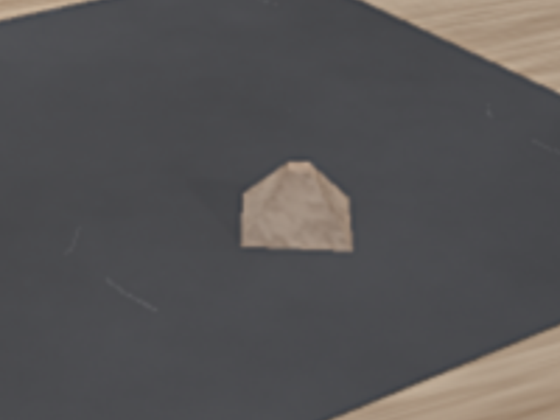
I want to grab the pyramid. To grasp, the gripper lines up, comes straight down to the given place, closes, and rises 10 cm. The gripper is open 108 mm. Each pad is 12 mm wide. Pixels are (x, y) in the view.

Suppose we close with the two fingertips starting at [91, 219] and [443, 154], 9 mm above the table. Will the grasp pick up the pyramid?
No
